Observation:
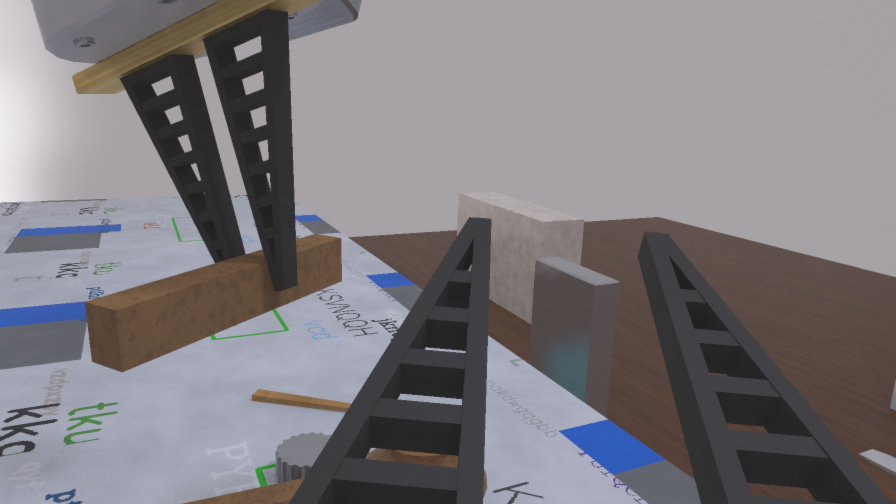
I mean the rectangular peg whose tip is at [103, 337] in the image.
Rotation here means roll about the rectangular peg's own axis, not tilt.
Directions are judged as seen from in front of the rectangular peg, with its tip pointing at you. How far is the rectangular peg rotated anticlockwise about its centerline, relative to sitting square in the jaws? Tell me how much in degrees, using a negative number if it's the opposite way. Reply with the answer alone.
-17
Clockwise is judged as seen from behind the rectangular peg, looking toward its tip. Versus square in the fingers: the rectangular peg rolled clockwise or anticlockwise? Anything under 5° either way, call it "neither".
Anticlockwise
